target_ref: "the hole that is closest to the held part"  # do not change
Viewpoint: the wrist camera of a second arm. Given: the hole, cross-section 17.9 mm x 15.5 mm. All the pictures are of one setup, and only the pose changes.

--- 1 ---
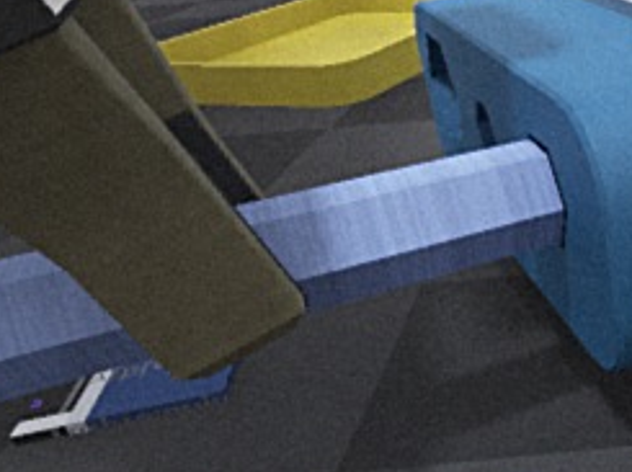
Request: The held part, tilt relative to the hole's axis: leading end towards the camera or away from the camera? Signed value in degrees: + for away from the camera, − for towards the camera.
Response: 0.0
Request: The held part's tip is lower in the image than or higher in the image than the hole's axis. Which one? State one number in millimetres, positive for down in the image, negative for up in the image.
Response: 0.0
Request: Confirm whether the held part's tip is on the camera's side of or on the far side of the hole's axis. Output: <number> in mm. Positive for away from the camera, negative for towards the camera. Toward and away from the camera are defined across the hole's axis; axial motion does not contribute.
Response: 0.0

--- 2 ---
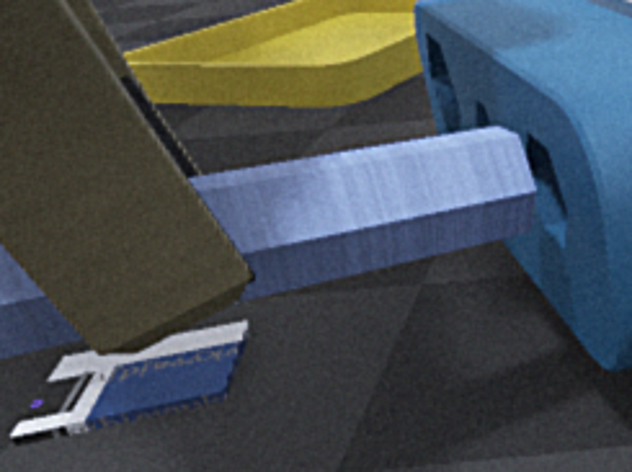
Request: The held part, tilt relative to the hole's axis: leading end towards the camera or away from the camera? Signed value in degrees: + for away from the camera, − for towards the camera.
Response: 5.4
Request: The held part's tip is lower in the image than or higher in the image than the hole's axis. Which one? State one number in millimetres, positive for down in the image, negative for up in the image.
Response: -2.6
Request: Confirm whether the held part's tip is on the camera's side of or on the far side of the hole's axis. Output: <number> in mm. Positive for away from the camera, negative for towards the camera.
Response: -4.3
